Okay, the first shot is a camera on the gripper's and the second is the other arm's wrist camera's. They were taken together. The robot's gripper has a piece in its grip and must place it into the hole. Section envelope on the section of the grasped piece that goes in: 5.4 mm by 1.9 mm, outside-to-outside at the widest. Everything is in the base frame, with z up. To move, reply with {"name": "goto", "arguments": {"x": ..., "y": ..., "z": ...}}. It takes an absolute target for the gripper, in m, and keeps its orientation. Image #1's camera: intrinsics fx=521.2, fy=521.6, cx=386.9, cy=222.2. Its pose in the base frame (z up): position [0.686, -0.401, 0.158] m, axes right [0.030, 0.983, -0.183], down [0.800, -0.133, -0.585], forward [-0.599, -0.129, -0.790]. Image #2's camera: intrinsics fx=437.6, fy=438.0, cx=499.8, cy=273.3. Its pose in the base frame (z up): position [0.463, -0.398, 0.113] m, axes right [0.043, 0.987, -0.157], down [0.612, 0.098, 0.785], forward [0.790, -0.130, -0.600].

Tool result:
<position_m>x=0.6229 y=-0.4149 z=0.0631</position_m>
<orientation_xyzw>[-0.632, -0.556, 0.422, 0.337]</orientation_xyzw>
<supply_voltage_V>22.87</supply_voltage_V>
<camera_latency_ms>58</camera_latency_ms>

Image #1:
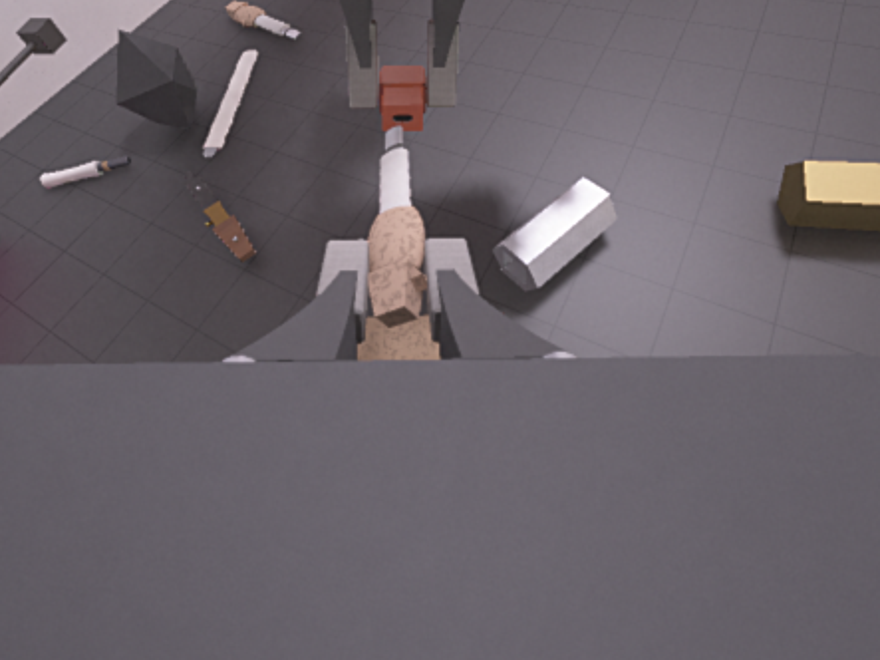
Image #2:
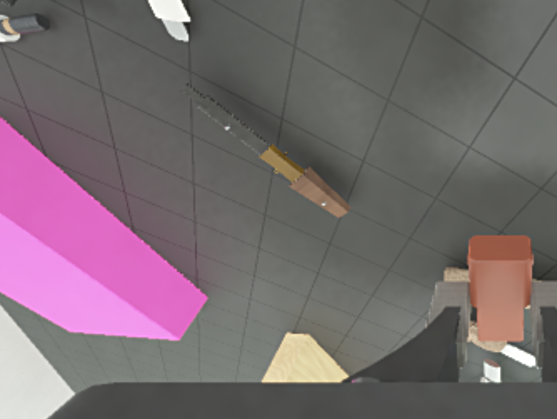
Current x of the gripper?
0.6229 m
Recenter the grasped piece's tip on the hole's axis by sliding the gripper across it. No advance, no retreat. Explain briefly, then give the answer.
Now at x=0.6229 y=-0.4149 z=0.0631
Move by x=0.0006 y=0.0021 z=-0.0023
x: 0.6229 + 0.0006 = 0.6235
y: -0.4149 + 0.0021 = -0.4128
z: 0.0631 - 0.0023 = 0.0608
Final answer: {"name": "goto", "arguments": {"x": 0.6235, "y": -0.4128, "z": 0.0608}}
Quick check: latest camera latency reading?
58 ms
